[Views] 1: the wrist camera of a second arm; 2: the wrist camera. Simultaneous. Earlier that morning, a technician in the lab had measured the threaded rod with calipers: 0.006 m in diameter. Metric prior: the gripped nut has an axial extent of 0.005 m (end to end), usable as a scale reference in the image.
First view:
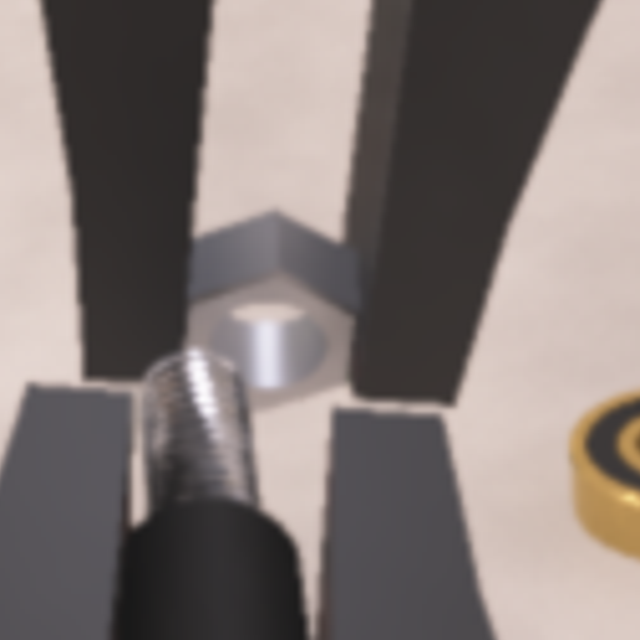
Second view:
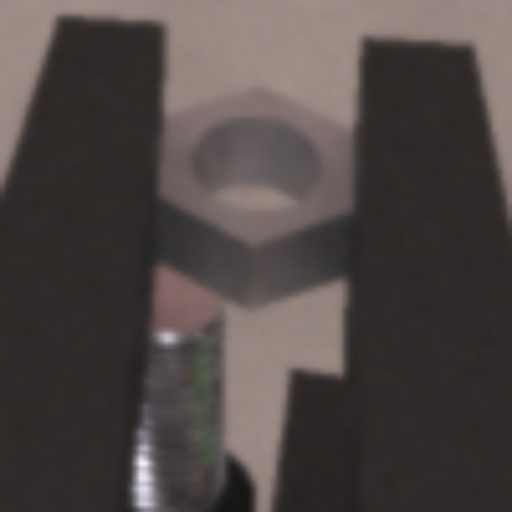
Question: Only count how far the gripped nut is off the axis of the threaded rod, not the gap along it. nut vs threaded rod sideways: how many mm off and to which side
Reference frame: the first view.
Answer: 4 mm, right
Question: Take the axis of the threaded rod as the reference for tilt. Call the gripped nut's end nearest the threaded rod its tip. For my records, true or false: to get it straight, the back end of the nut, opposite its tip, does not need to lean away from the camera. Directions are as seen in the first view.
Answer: False
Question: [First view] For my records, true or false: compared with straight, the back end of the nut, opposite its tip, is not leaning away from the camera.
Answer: True
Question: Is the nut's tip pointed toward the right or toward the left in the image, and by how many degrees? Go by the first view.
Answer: Toward the left, 4°
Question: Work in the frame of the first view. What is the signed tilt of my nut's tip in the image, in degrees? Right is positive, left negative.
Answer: -4°
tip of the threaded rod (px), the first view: [193, 393]
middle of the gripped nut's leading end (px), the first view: [267, 346]
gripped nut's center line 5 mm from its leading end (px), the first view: [266, 283]
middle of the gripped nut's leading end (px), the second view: [252, 232]
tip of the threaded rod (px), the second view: [168, 299]
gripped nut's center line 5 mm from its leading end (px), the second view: [256, 164]
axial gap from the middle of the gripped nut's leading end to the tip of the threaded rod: 5 mm
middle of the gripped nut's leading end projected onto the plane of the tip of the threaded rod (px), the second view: [252, 302]
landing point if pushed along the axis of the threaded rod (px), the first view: [274, 399]
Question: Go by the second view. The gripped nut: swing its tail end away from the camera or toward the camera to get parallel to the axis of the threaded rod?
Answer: away
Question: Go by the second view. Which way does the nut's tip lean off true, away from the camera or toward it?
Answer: Away
